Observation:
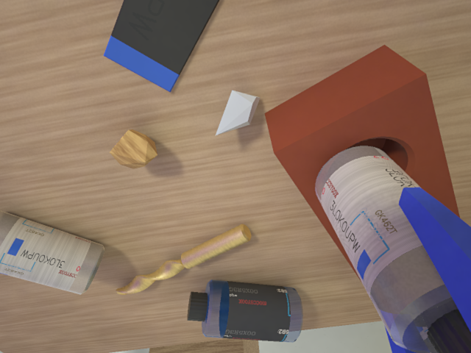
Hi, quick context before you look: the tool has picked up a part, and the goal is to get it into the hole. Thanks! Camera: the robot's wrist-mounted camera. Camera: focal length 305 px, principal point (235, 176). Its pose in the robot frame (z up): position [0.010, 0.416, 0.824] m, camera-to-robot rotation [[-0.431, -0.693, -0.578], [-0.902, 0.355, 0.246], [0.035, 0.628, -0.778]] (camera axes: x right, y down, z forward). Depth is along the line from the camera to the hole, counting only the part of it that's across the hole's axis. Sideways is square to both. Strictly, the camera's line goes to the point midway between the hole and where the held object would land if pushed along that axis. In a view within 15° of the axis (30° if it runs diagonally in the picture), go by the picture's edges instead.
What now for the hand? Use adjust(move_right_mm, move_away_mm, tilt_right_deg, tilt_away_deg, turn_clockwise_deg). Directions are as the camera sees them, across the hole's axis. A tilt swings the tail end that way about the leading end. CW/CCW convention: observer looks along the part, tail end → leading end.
adjust(7.2, 6.3, -6, 2, 0)

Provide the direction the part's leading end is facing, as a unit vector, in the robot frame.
[-0.05, 0.09, -0.99]

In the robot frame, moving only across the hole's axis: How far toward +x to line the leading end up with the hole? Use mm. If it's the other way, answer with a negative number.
-5.0

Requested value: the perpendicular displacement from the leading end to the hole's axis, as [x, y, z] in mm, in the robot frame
[-5.0, -8.1, 0.0]

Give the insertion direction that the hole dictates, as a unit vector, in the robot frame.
[0.00, 0.00, -1.00]

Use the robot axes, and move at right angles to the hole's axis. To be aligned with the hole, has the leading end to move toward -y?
yes
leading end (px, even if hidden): (351, 177)
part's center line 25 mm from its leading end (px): (381, 217)
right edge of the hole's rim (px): (408, 154)
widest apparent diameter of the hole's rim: 83 px
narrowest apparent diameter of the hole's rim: 55 px
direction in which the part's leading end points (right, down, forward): [-0.10, -0.55, 0.83]
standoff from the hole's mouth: 3.6 mm
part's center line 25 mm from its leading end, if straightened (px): (374, 222)
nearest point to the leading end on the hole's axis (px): (373, 179)
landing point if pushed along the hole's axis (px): (348, 172)
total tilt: 6 degrees
